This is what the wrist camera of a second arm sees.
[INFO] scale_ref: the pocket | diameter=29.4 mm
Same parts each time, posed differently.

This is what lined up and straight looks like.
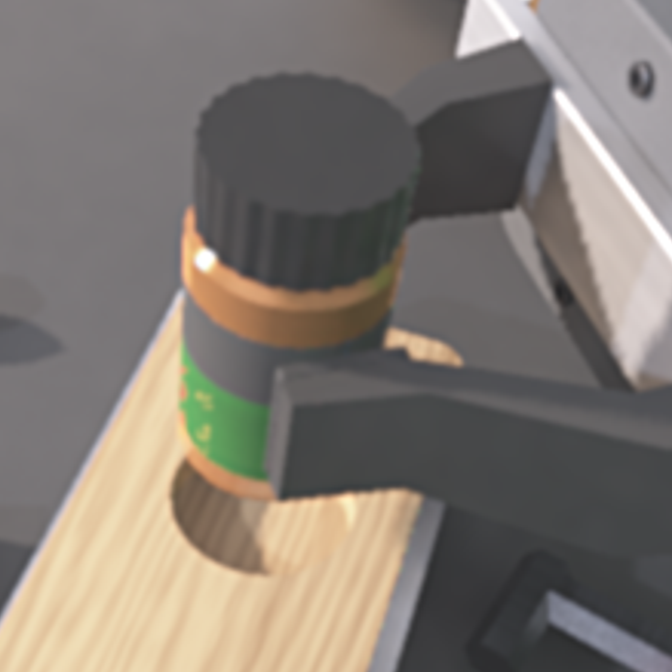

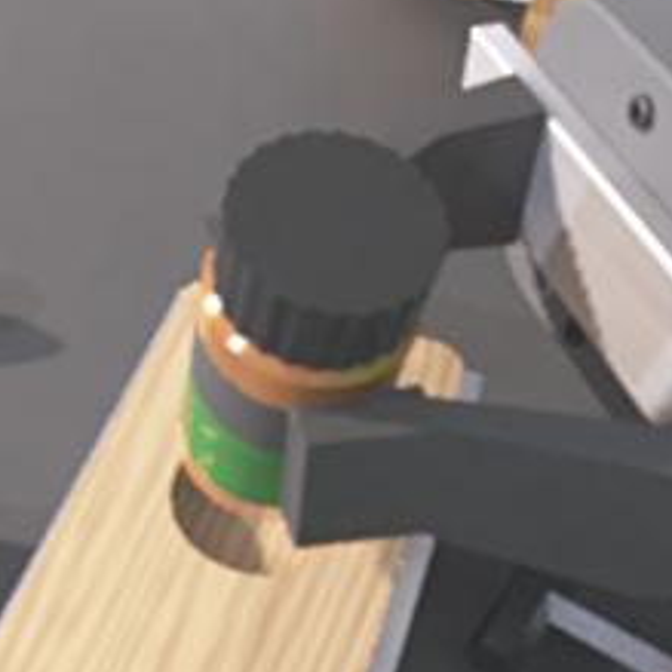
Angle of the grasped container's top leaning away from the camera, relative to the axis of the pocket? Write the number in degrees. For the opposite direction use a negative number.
-10
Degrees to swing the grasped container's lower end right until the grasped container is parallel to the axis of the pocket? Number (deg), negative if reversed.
5
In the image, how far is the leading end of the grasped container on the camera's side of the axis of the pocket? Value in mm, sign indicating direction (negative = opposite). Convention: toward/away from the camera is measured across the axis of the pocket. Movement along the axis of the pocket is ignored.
0
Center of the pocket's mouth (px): (262, 497)
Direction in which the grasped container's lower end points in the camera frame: [-0.12, 0.47, 0.87]
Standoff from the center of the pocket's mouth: 14 mm

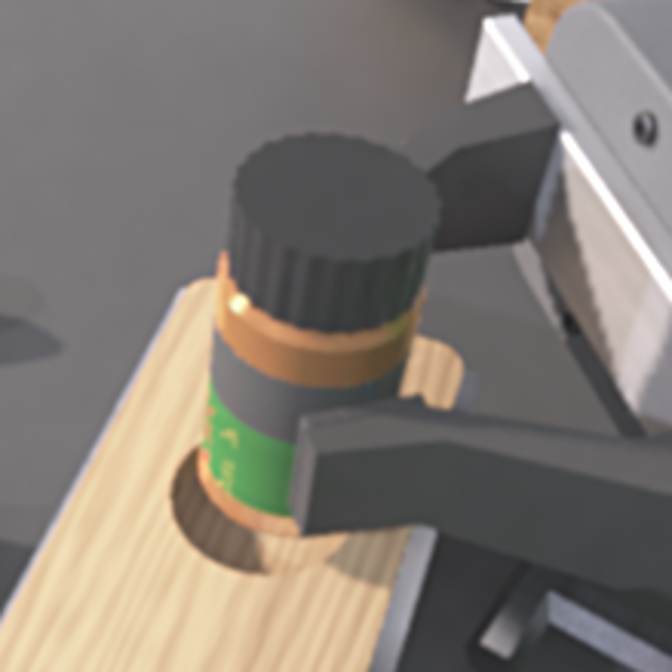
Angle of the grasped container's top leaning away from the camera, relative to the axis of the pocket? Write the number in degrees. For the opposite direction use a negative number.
3
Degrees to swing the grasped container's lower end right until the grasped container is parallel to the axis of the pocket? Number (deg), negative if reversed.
1
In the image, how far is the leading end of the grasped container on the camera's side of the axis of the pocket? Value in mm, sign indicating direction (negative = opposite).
-1
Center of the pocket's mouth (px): (262, 497)
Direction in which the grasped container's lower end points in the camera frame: [-0.09, 0.67, 0.74]
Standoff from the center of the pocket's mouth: 5 mm

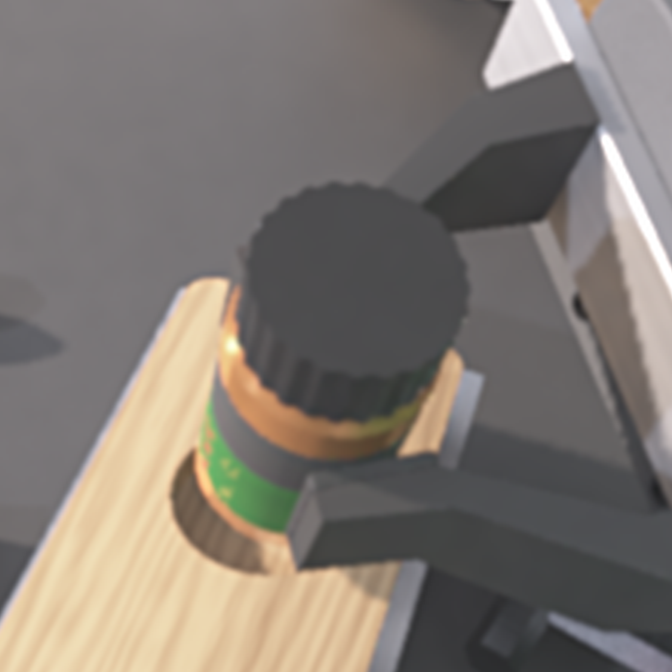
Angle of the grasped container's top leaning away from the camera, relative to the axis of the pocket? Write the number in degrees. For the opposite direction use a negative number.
-13
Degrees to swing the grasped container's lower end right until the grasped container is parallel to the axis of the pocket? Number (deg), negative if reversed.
5
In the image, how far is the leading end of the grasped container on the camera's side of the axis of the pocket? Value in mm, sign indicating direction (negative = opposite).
1
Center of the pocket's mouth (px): (262, 497)
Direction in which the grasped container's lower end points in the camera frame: [-0.12, 0.42, 0.90]
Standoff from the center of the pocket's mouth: 10 mm

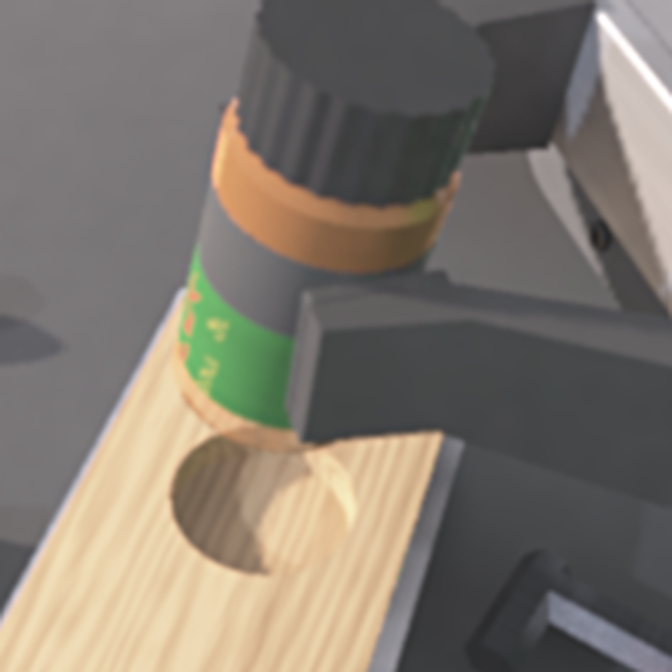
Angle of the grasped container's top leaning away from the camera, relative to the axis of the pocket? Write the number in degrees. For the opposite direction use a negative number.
3
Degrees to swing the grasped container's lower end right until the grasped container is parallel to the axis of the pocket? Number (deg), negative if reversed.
7
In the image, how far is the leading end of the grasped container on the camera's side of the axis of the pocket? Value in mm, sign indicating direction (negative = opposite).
4
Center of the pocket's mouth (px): (262, 497)
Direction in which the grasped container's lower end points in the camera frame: [-0.19, 0.64, 0.74]
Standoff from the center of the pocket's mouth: 31 mm
